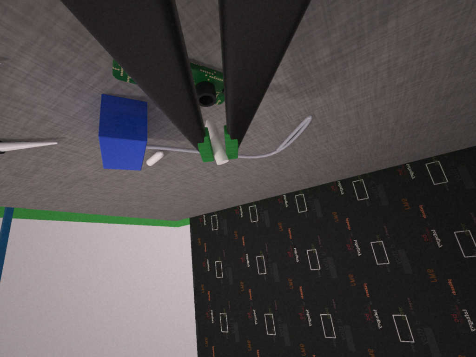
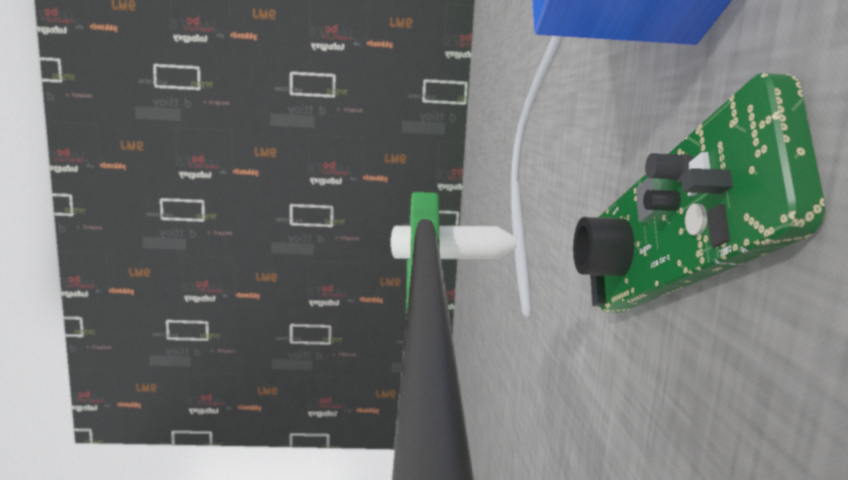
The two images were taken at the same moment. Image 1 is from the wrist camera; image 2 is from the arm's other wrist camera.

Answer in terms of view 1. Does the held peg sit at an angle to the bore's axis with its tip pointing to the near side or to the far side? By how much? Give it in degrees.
10° to the near side

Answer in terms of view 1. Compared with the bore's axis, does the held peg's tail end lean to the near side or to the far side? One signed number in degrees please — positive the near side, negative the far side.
-10

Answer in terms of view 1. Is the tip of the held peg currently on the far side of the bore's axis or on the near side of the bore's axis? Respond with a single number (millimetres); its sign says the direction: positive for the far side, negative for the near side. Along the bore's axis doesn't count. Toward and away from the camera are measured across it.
-0.2

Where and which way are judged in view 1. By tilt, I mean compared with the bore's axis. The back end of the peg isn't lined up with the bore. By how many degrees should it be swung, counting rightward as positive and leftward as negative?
-13°

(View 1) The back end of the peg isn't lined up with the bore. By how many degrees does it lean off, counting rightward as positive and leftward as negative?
+13°

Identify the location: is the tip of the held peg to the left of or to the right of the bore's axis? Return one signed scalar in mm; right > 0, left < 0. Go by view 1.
-0.2
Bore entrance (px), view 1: (206, 100)
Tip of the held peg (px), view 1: (208, 120)
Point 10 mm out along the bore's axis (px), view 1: (207, 111)
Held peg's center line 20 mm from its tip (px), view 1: (216, 144)
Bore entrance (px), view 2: (582, 245)
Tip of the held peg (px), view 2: (516, 242)
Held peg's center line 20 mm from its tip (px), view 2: (445, 242)
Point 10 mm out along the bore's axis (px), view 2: (546, 244)
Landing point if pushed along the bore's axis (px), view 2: (582, 245)
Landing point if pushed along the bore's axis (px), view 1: (206, 100)
